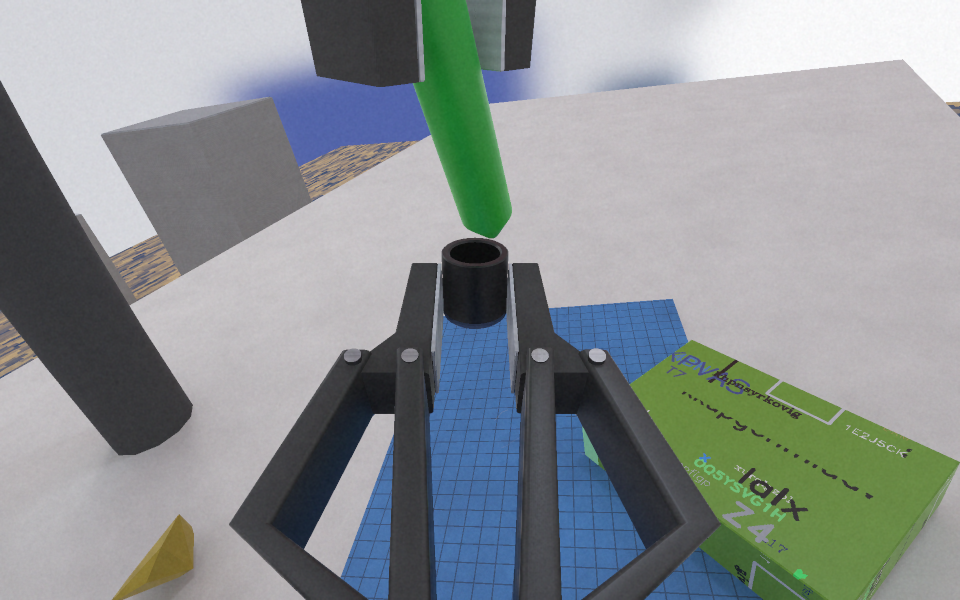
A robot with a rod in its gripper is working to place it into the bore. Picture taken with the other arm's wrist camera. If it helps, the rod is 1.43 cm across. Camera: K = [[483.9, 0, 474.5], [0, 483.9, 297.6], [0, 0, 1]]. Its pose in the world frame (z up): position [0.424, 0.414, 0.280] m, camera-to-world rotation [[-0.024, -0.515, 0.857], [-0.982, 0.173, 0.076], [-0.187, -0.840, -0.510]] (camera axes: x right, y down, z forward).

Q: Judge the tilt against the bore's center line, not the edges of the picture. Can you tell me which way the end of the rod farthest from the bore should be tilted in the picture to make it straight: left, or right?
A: Right
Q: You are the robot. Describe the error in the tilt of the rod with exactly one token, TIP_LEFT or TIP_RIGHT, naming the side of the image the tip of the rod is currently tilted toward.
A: TIP_RIGHT
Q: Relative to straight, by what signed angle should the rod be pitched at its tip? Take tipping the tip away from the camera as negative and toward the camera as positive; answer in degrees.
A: +25°
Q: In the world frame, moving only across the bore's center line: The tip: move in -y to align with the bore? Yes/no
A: No
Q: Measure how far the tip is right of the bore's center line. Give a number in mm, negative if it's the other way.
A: 5
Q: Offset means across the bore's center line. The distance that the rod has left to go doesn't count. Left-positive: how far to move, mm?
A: 5 mm
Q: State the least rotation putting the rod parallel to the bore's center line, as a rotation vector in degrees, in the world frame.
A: [13, 24, 5]
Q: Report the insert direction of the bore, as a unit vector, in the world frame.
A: [0.01, 0.19, -0.98]
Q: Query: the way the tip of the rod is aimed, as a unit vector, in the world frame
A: [0.41, -0.06, -0.91]
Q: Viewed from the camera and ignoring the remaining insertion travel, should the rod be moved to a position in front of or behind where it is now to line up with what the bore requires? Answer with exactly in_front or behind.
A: behind
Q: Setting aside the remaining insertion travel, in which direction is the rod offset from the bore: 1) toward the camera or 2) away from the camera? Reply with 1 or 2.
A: 1
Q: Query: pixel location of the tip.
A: (492,233)
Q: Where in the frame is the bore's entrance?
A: (474,251)
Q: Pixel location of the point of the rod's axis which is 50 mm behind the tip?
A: (446,74)
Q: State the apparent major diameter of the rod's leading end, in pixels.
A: 13 px
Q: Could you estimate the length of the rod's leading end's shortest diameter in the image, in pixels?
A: 10 px
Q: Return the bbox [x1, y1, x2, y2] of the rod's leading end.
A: [485, 228, 498, 238]
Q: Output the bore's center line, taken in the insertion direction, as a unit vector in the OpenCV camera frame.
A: [0.00, 0.85, 0.52]
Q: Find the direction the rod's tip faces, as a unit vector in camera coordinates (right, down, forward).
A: [0.22, 0.54, 0.81]
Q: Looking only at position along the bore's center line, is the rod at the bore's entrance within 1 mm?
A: No
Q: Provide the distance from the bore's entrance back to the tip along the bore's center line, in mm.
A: 13 mm
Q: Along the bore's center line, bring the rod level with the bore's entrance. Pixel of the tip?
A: (491,272)
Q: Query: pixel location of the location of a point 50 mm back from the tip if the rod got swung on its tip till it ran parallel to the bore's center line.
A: (496,36)
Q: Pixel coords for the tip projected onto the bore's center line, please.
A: (474,214)
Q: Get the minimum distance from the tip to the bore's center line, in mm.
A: 15 mm
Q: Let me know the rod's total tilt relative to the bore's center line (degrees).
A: 28°
